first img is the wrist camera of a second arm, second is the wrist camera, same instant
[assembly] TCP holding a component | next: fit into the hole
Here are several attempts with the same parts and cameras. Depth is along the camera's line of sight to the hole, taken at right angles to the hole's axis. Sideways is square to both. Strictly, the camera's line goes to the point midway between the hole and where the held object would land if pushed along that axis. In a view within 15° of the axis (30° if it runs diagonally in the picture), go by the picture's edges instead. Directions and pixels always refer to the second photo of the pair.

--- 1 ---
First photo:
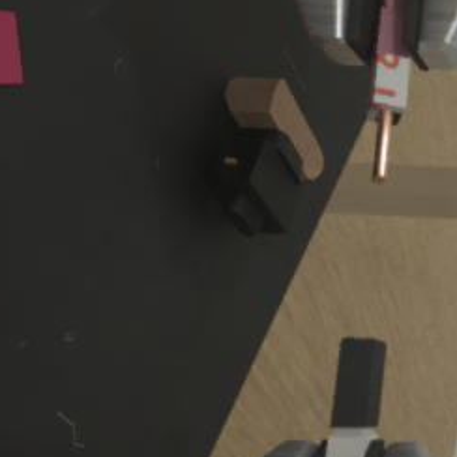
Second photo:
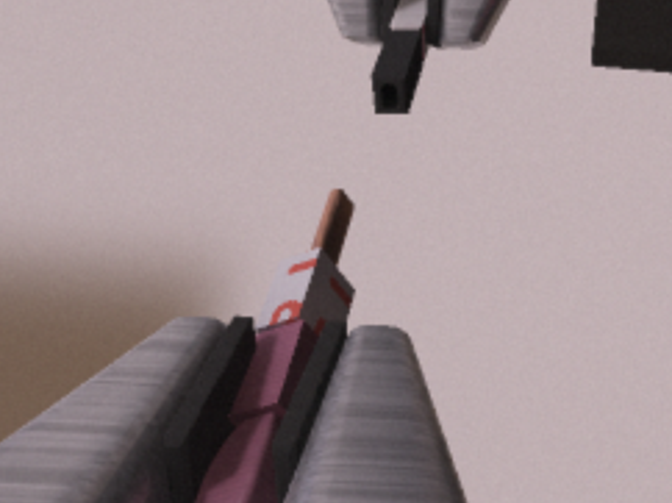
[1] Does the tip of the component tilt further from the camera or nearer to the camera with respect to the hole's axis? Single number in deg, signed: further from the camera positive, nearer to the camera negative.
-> -1
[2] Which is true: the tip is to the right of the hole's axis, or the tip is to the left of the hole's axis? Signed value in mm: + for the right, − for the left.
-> -1
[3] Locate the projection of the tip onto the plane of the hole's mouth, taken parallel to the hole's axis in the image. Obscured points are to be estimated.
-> (385, 78)

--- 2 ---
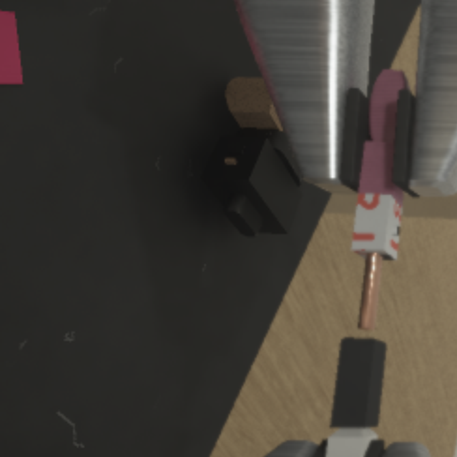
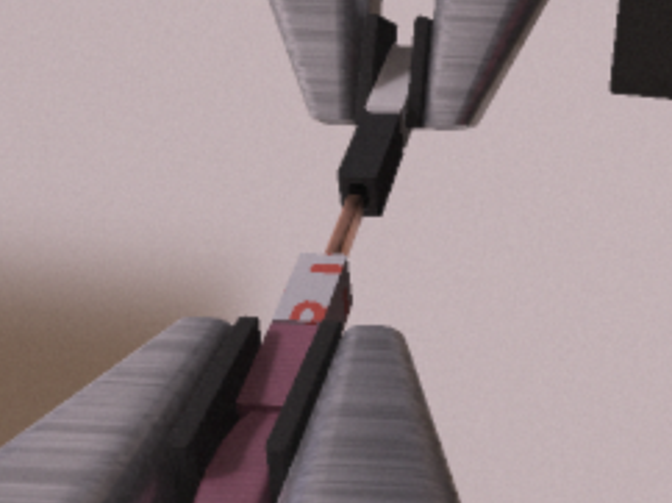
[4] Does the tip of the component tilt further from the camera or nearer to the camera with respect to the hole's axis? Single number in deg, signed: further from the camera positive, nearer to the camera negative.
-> 0
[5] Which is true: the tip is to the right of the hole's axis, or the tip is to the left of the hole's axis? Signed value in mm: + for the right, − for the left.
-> 0
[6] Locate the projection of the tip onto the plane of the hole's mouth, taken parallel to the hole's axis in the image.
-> (358, 197)

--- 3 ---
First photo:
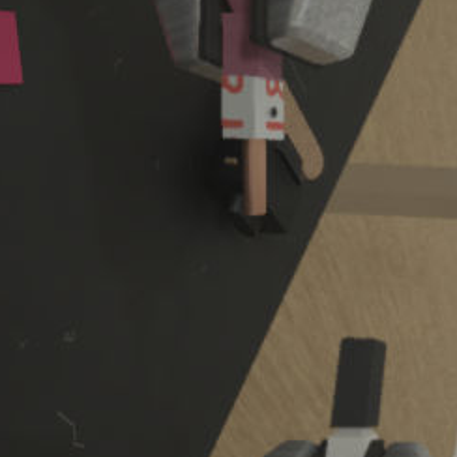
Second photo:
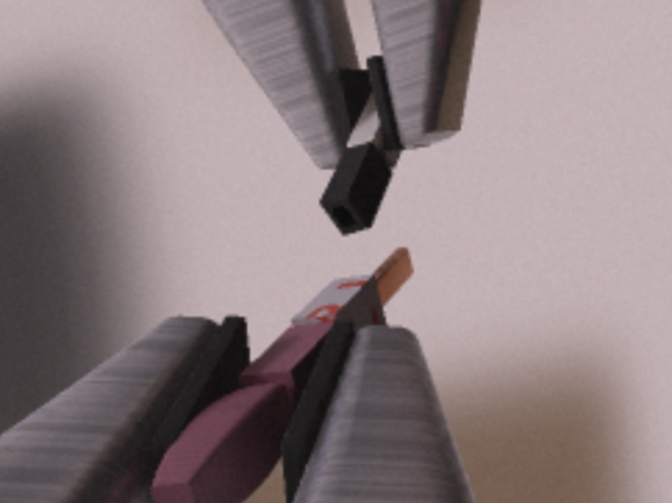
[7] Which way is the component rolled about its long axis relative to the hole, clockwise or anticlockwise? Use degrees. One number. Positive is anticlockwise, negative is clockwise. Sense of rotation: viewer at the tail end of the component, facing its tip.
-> -7
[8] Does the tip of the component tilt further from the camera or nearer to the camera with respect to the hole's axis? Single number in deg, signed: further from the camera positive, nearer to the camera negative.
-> +16
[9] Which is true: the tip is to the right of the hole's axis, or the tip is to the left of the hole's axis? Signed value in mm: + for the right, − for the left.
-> +10
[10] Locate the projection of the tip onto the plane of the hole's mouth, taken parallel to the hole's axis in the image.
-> (437, 164)

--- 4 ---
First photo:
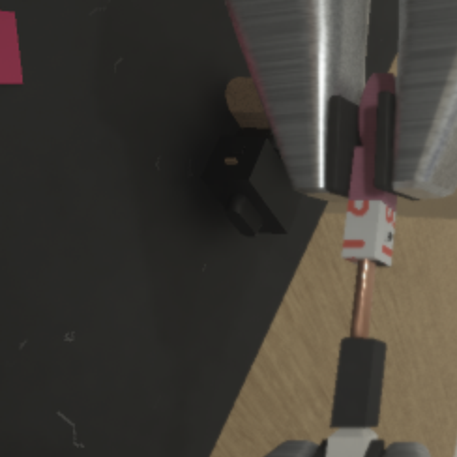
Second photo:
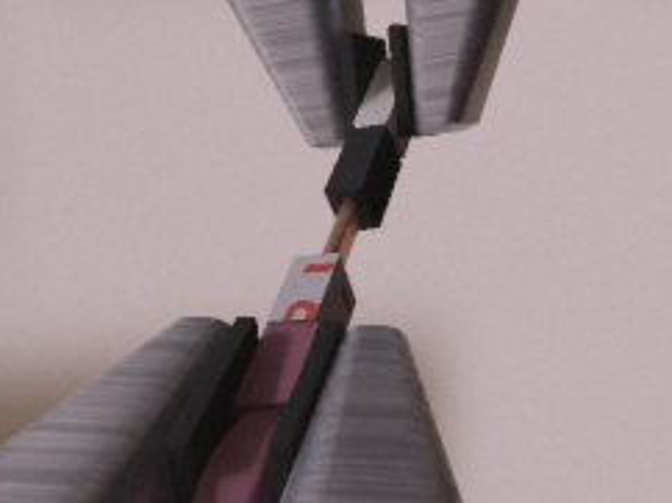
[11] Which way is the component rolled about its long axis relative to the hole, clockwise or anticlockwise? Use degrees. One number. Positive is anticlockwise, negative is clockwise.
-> -4
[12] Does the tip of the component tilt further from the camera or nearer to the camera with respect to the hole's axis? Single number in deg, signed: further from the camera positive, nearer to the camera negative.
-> +1
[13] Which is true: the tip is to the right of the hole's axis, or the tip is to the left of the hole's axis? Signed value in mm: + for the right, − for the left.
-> 0
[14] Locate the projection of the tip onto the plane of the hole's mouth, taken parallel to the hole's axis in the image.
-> (354, 206)

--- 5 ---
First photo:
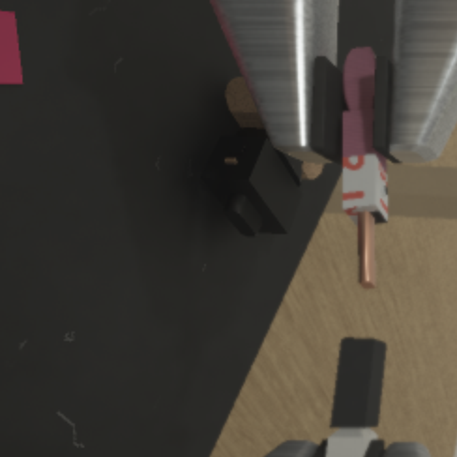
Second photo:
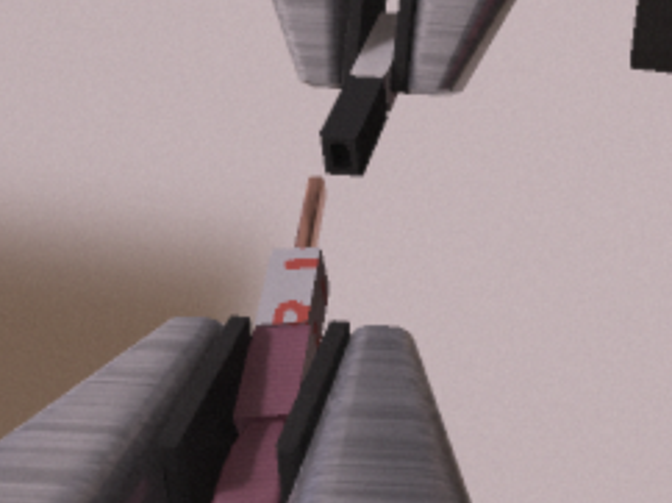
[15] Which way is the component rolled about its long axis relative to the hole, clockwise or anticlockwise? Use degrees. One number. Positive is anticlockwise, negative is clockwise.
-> 0
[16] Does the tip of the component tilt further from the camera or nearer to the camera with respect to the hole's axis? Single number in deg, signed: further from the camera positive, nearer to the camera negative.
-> -2
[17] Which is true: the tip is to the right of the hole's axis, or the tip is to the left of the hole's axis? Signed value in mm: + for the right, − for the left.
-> -1
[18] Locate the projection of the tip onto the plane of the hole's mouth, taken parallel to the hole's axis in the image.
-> (338, 142)
